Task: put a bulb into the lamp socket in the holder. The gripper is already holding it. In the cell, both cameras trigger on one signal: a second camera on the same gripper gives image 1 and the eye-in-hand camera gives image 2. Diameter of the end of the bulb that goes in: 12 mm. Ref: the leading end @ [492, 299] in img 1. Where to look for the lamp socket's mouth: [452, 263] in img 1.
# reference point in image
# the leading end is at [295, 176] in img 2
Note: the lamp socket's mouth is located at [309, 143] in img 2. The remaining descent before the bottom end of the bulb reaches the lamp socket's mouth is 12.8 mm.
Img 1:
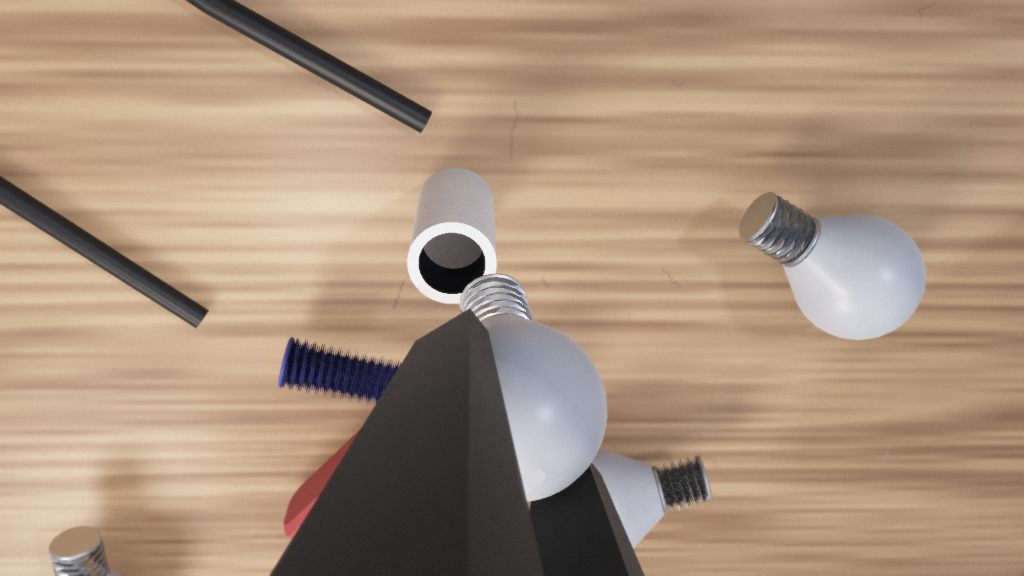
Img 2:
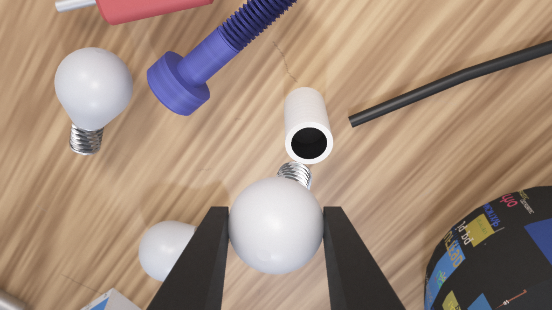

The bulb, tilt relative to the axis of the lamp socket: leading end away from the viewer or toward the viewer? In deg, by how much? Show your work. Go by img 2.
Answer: Leading end at [295, 176]
30 mm back along its center line: [274, 229]
If it were straight, that would be at [299, 232]
The difference has a component of 3.6 px toward the viewer
At about 2.87 px/mm, that's 3.6 / 2.87 = 1.3 mm
Its back end leans asin(1.3 / 30) = 2° that way, so its leading end points away from the viewer
Answer: Away, 2°
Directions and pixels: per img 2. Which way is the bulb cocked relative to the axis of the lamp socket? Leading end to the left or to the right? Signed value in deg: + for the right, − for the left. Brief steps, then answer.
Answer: Leading end at [295, 176]
30 mm back along its center line: [274, 229]
If it were straight, that would be at [299, 232]
The difference has a component of 24.7 px to the left
At about 3.6 px/mm, that's 24.7 / 3.6 = 6.9 mm
Its back end leans asin(6.9 / 30) = 13° that way, so its leading end points to the right
Answer: +13
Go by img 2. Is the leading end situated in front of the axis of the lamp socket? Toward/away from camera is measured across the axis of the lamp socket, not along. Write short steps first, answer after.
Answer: Img 2: leading end at [295, 176], lamp socket at [309, 143]
Img 1: leading end at [492, 299], lamp socket at [452, 263]
Let g be the gap along the axis, d the offset away from img 2's camera, and s the offset to the right in img 2
s ≈ -5.7 mm
In img 2 it looks 10.1 mm out along the axis: 0.47 g + 0.88 d + 0.03 s = 10.1
In img 1 it looks 5.7 mm out along the axis: 0.4 g - 0.65 d - 0.64 s = 5.7
Solving: g = 12.9 mm, d = 4.8 mm
Answer: No
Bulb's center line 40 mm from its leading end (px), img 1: [530, 471]
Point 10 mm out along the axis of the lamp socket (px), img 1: [450, 286]
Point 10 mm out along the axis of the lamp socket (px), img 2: [310, 157]
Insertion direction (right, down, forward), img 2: [0.00, -0.49, 0.87]
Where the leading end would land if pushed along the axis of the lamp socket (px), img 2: [294, 157]
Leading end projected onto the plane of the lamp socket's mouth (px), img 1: [491, 269]
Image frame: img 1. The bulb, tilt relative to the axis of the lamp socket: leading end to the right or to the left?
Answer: Left
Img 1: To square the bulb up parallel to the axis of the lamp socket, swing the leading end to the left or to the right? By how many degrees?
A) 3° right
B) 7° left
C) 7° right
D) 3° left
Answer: C
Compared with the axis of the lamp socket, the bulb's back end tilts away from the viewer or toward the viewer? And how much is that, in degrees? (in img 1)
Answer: Away, 11°
